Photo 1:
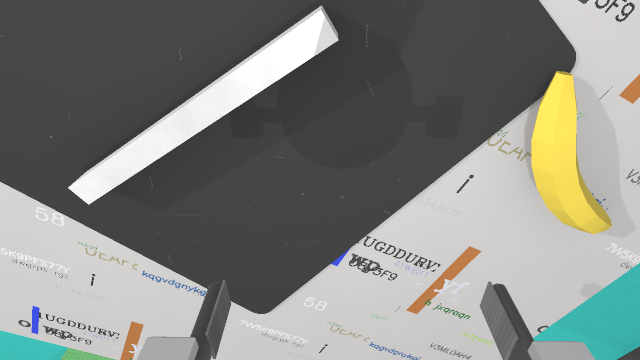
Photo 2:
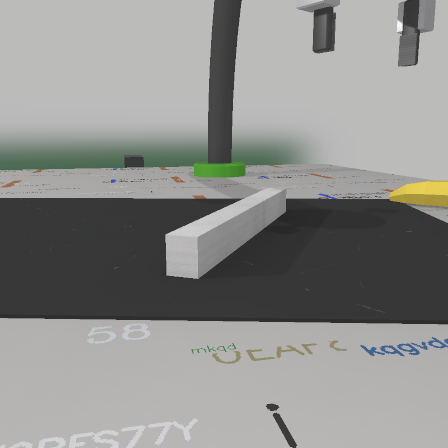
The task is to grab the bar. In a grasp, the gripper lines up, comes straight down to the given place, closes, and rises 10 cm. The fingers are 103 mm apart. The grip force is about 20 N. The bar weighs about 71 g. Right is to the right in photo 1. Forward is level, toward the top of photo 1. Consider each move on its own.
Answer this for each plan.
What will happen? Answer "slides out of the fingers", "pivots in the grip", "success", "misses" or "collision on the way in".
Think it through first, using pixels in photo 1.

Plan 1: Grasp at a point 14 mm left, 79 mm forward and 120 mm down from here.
Open fingertips: (235, 32) and (414, 30)
Their height above the table: 5 mm
Way in: clear.
The fingers overlap it by 16 mm from their tips.
They meet a corner or a slope.
That's too steep for friction to hold.
Answer: slides out of the fingers

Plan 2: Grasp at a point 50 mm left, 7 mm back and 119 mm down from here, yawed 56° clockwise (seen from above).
Open fingertips: (223, 102) and (315, 208)
Their height above the table: 6 mm
Way in: a finger hits the bar at (208, 117).
Answer: collision on the way in
